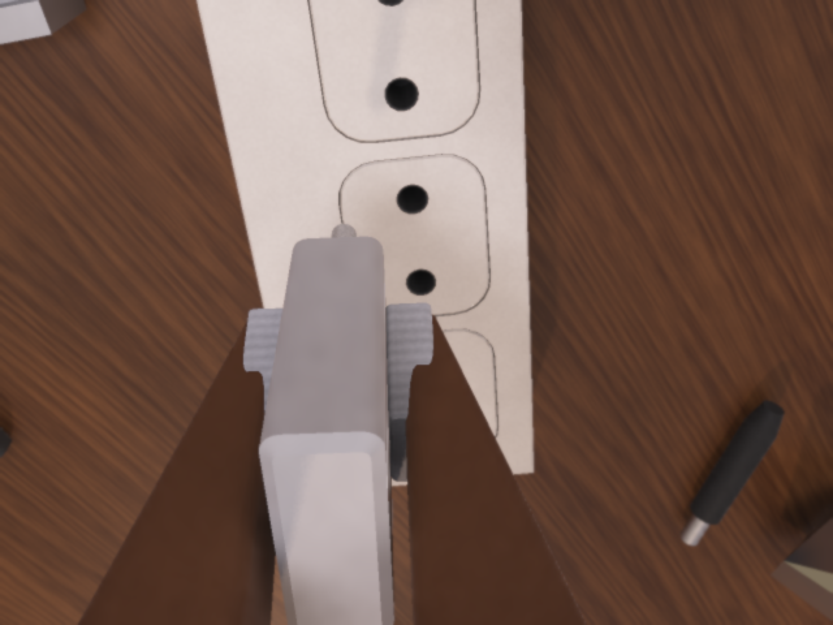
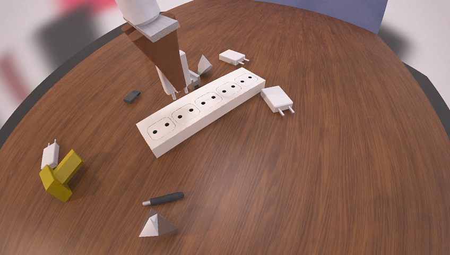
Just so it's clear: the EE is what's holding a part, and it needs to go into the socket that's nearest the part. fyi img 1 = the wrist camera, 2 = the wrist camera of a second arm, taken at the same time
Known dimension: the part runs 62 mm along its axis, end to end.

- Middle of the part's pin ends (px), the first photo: (347, 279)
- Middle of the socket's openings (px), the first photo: (416, 242)
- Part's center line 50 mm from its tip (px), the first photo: (336, 480)
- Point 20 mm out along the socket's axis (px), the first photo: (421, 290)
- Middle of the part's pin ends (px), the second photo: (180, 95)
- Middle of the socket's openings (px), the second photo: (185, 113)
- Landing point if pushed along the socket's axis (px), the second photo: (183, 107)
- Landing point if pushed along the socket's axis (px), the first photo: (350, 229)

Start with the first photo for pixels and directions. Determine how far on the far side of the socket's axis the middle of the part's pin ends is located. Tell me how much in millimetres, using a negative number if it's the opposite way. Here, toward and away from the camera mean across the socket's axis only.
-3

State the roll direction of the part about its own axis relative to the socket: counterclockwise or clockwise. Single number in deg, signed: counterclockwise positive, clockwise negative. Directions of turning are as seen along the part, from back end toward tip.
-4.2

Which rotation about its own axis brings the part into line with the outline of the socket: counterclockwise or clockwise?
Counterclockwise

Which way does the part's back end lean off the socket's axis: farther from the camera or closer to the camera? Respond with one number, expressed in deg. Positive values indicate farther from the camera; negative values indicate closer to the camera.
3.1

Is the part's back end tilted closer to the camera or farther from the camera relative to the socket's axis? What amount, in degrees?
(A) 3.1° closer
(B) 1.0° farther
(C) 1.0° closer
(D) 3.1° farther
D

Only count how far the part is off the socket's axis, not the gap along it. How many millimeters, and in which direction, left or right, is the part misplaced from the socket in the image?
13 mm, left

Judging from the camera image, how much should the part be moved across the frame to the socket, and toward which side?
13 mm toward the right

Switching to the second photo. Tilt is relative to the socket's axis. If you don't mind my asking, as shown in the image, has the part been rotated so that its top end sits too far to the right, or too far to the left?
Its top end sits 2.9° too far to the left.

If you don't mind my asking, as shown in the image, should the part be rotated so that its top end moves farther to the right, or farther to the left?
Its top end should move 2.9° farther to the right.
